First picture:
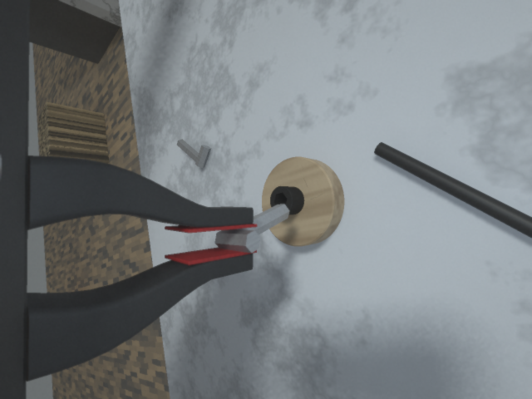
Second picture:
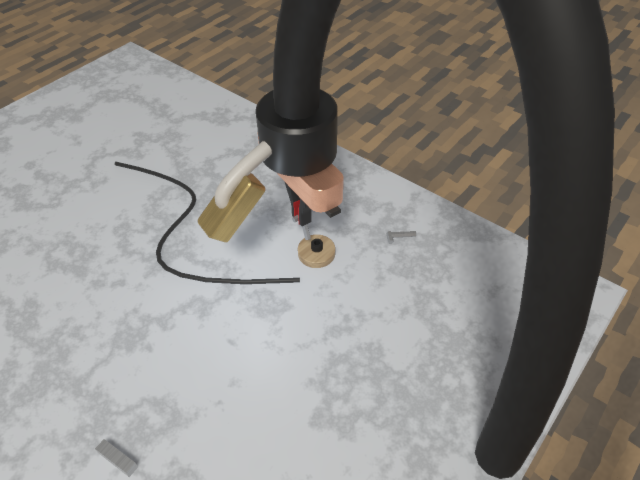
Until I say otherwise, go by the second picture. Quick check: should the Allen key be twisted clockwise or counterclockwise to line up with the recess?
counterclockwise

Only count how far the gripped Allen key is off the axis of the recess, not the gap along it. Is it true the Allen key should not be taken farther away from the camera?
No

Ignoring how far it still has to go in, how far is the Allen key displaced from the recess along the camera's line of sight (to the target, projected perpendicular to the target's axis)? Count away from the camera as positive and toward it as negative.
-1.3 mm

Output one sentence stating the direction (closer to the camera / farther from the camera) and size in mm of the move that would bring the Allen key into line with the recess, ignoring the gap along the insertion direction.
Move it 1.3 mm farther from the camera.

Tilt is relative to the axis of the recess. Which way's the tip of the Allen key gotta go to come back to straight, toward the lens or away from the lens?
Away

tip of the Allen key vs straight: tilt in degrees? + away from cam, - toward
-12.9°

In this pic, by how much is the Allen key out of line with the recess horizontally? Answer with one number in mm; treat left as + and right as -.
+9.7 mm

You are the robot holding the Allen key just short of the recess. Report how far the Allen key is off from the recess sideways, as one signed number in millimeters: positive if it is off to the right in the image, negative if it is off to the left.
-9.7 mm

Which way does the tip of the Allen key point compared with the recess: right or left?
Right

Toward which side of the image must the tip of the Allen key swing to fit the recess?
Left

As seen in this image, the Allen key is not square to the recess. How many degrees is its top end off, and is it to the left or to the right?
10.6 degrees, to the left
